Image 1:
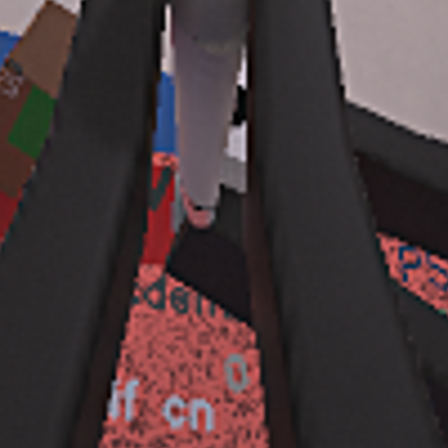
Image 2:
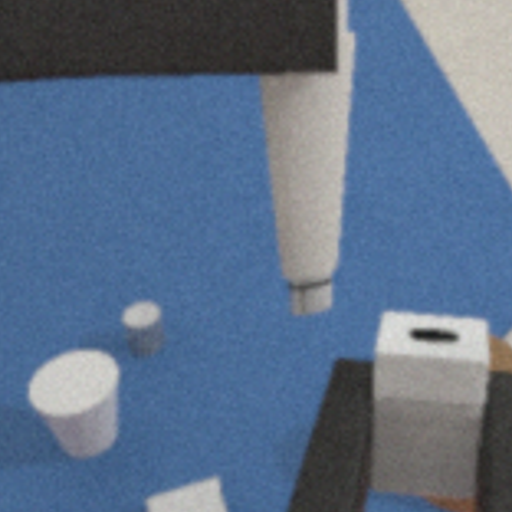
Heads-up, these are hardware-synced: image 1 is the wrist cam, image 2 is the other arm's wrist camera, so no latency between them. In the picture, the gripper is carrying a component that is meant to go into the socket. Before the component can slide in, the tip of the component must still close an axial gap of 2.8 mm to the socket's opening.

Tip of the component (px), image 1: (197, 204)
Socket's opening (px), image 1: (234, 106)
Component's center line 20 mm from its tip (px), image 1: (201, 109)
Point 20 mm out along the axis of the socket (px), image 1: (245, 11)
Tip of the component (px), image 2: (310, 308)
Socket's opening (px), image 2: (433, 335)
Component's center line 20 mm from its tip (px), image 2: (308, 175)
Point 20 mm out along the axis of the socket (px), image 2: (443, 205)
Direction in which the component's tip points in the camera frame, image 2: [-0.02, 0.96, 0.27]
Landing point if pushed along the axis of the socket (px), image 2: (310, 325)
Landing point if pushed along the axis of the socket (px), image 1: (196, 216)
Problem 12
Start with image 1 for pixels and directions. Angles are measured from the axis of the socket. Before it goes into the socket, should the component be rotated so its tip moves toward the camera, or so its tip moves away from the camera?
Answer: It should be rotated so its tip moves toward the camera.
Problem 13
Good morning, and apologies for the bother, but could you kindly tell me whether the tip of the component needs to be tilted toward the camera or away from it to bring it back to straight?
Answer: Toward
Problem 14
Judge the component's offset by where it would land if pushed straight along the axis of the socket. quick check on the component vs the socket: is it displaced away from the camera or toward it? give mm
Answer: toward the camera, 17.7 mm
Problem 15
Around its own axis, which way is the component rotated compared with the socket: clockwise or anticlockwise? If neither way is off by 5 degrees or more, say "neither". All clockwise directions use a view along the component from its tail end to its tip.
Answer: Anticlockwise
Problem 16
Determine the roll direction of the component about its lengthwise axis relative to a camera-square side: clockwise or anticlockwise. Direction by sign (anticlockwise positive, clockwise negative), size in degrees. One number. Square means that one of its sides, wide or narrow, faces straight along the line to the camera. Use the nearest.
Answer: 23.9
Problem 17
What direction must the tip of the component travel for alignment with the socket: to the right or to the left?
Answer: Right
